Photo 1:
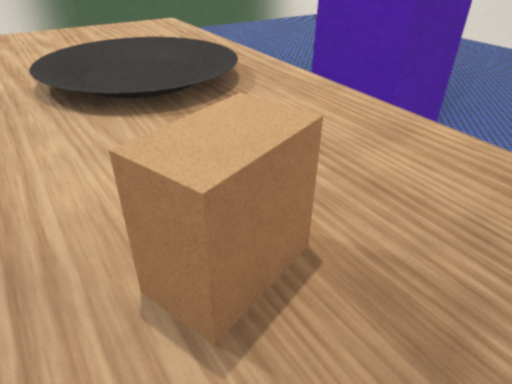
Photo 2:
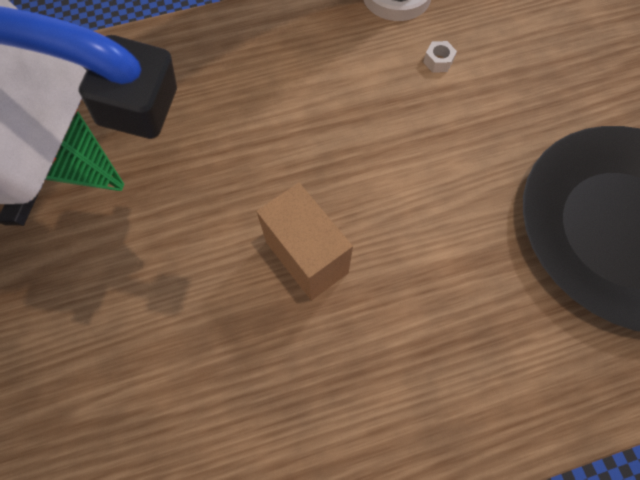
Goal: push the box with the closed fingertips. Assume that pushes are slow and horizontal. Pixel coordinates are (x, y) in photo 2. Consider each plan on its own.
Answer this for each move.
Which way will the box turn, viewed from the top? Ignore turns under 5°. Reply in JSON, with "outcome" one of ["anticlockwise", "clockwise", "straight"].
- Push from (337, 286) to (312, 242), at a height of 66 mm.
{"outcome": "straight"}
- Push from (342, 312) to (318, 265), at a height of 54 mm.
{"outcome": "straight"}
